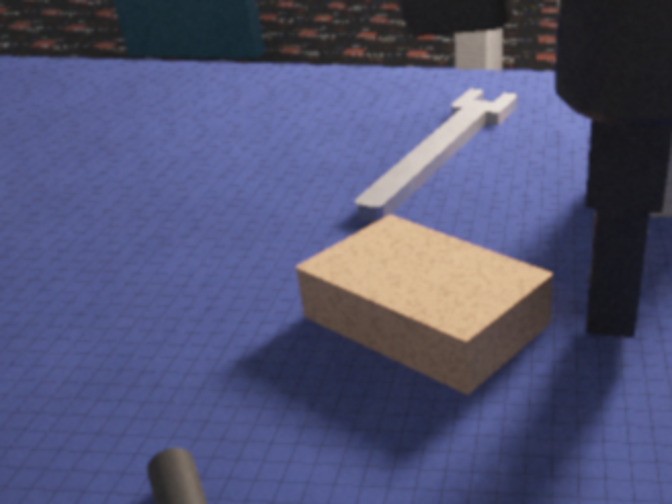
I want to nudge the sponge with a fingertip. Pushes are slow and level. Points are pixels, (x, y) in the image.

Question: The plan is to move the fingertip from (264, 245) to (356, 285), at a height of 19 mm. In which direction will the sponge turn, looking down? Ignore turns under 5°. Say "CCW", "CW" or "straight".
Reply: CCW

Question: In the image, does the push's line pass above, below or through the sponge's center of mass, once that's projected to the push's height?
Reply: Below it

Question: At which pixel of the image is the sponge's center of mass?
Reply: (425, 295)
